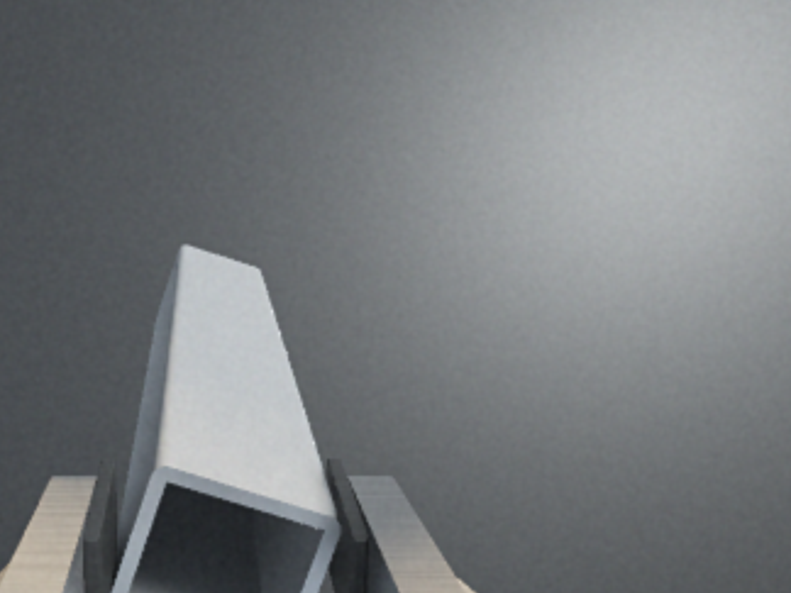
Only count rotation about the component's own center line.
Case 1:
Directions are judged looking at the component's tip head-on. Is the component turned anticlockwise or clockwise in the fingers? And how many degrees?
18° anticlockwise

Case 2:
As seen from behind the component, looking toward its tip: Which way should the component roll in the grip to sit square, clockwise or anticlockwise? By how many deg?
18° anticlockwise
